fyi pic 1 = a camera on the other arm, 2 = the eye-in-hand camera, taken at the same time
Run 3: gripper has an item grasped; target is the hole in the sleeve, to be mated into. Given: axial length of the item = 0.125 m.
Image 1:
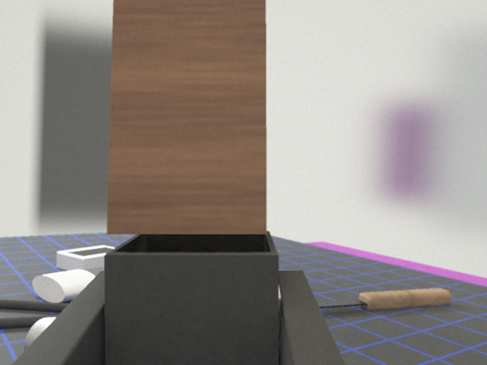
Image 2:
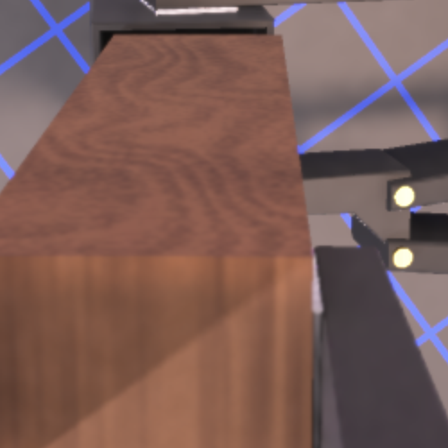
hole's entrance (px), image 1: [199, 240]
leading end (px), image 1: [195, 232]
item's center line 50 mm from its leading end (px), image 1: [197, 42]
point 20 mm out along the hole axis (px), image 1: [199, 163]
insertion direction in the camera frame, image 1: [0.00, 1.00, 0.03]
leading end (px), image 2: [198, 117]
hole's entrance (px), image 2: [184, 110]
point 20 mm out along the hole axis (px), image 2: [190, 135]
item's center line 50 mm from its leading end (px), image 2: [183, 190]
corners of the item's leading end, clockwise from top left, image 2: [113, 35], [282, 35], [281, 197], [117, 196]
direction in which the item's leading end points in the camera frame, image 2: [0.02, -0.17, 0.99]
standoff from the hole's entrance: 2.3 mm
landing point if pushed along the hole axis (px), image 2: [197, 114]
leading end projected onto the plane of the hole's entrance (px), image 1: [195, 241]

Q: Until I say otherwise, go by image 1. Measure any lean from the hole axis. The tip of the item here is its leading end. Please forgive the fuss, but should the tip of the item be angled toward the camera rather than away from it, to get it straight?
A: No

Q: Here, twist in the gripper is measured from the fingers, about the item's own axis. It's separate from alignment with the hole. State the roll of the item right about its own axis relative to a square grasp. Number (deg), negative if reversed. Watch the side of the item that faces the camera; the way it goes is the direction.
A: 0

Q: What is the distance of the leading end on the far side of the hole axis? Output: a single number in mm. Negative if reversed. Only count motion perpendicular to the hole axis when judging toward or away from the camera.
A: -2.7

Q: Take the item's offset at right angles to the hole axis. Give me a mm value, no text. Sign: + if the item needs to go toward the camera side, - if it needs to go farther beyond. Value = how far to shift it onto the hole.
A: -2.7

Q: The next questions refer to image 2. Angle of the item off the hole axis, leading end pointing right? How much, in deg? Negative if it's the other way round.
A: +7

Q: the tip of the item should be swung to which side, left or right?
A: left

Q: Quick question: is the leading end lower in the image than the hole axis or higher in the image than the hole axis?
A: lower
